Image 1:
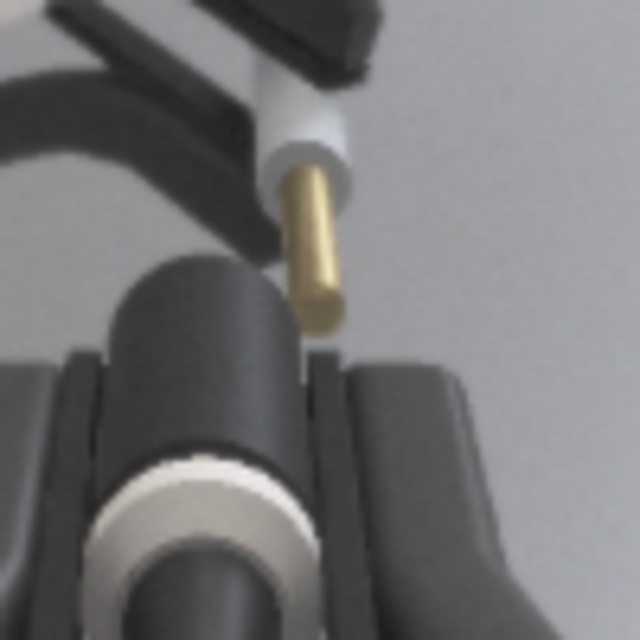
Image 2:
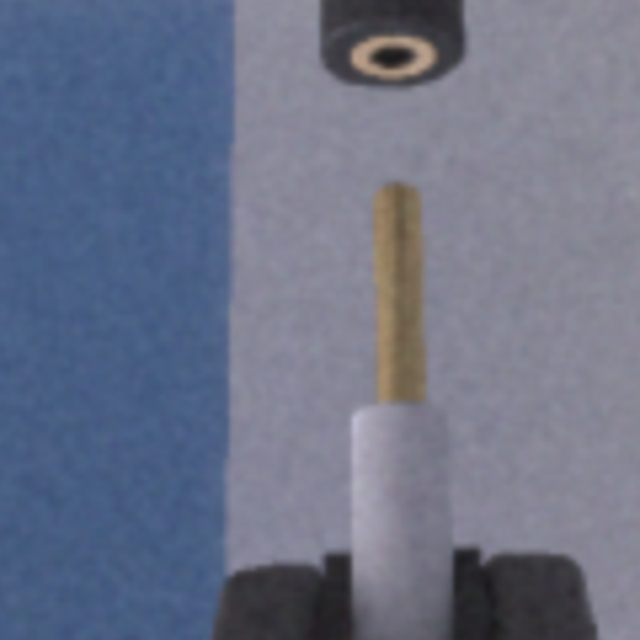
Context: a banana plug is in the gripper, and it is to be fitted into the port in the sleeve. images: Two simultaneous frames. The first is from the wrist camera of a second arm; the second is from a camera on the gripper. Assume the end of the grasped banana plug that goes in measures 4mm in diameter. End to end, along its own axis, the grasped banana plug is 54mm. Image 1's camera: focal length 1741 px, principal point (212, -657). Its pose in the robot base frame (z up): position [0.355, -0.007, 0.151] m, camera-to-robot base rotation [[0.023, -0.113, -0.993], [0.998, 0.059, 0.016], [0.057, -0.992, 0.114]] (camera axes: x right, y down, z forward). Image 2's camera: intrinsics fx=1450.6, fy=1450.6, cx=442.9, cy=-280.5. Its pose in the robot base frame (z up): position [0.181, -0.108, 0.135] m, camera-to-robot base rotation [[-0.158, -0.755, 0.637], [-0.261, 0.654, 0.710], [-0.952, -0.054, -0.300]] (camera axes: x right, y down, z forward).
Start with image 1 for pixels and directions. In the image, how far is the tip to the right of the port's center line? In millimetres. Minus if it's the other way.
+7.5

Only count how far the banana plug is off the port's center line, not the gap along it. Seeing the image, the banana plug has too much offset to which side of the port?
The right

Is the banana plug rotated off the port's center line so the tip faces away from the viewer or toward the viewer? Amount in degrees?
1° away

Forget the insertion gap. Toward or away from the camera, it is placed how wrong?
Too far away from the camera

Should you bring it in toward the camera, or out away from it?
In toward the camera
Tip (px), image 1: (317, 316)
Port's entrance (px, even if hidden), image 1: (204, 347)
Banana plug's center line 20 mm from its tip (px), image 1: (303, 173)
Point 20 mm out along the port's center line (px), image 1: (205, 193)
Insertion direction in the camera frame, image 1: [0.00, 0.00, -1.00]
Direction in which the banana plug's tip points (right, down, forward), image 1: [0.00, 0.01, -1.00]
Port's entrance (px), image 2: (393, 56)
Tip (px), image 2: (397, 189)
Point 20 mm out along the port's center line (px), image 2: (399, 297)
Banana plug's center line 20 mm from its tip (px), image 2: (401, 444)
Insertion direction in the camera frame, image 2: [-0.04, -0.75, 0.66]
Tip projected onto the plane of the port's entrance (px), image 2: (395, 100)
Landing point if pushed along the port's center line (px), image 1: (325, 388)

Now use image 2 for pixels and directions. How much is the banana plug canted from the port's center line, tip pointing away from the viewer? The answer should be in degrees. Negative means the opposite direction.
0
